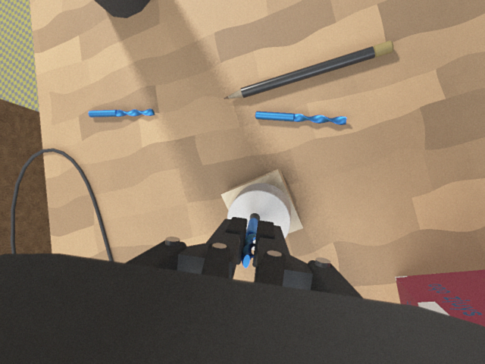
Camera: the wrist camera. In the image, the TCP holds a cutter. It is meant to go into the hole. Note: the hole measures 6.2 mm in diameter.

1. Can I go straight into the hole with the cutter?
Not yet. Swing the cutter's back end 2.7° left and 6.9° away from the camera, pivoting on its leading end. Shift the cutter 1 mm towards the camera. Then push it straight in.
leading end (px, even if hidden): [253, 222]
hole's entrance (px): [254, 218]
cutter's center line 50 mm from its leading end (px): [247, 253]
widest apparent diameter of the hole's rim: 11 px
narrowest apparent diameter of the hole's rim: 10 px
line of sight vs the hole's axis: 20.6°
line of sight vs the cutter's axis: 14.8°
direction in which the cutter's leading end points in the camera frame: [0.08, -0.13, 0.99]
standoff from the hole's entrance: 6 mm
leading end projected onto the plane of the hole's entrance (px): [254, 219]
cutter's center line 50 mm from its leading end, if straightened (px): [237, 264]
